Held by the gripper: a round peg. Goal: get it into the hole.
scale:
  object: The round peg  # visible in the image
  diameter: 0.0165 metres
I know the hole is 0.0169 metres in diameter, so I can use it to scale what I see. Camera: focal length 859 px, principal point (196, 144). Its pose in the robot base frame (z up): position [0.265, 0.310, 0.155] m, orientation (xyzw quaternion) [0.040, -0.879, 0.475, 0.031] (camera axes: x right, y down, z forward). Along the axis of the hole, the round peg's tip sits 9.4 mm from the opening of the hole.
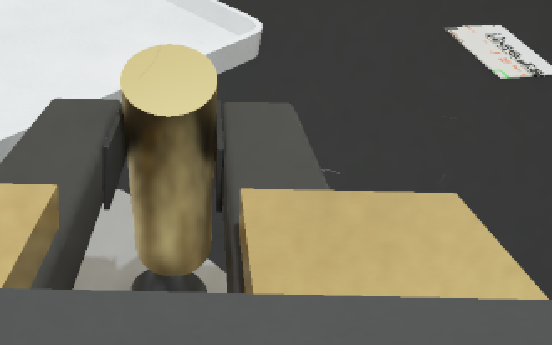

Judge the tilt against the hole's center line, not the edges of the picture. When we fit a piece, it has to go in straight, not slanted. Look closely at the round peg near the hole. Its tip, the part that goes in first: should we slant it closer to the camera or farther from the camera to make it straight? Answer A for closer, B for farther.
A

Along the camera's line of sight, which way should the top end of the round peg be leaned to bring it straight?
Away from the camera

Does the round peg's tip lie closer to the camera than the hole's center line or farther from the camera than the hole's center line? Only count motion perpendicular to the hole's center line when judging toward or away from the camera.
Farther

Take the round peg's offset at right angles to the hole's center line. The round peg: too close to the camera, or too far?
Too far

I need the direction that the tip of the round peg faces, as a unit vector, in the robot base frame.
[-0.07, -0.32, -0.94]

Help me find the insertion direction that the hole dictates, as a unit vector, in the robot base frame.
[0.00, 0.00, -1.00]

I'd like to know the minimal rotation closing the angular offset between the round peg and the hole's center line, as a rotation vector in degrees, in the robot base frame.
[19, -4, 0]

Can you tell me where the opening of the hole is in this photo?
(169, 291)

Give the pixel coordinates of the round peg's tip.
(173, 243)

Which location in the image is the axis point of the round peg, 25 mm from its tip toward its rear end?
(171, 176)

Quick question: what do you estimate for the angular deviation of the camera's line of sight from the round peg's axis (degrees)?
31

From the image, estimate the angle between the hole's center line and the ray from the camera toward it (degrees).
47

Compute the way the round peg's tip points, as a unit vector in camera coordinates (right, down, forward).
[-0.01, 0.61, 0.79]

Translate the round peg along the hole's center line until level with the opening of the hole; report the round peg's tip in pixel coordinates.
(170, 275)

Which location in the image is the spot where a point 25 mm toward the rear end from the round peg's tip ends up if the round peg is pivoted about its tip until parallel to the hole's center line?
(182, 148)

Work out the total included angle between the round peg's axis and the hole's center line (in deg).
19
